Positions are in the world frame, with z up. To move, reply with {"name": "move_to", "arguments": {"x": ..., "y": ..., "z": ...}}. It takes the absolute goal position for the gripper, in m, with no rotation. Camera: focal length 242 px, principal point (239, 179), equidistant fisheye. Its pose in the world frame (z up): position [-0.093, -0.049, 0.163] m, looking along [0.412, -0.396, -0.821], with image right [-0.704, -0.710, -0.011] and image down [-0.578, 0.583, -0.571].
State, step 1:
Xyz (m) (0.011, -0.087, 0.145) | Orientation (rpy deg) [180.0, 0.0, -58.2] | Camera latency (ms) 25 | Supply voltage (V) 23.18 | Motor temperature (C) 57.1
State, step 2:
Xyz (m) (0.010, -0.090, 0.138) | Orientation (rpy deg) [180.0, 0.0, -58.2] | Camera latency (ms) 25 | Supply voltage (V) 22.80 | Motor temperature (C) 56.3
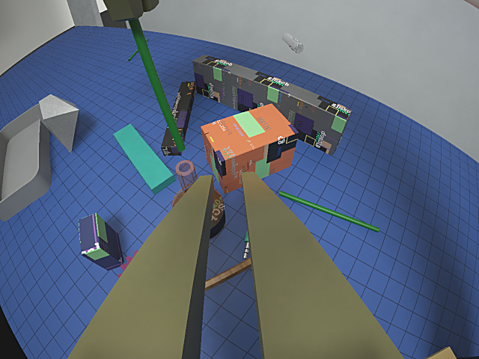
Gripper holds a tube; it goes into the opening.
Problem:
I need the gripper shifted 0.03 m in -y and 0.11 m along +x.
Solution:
{"name": "move_to", "arguments": {"x": 0.120, "y": -0.120, "z": 0.138}}
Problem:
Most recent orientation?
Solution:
[180.0, 0.0, -58.2]
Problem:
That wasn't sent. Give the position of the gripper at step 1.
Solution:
(0.011, -0.087, 0.145)
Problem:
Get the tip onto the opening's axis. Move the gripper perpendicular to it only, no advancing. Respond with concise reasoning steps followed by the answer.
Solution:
Now at (0.010, -0.090, 0.138)
Move by (0.002, 0.001, 0.000)
x: 0.010 + 0.002 = 0.012
y: -0.090 + 0.001 = -0.089
z: 0.138 + 0.000 = 0.138
Answer: {"name": "move_to", "arguments": {"x": 0.012, "y": -0.089, "z": 0.138}}
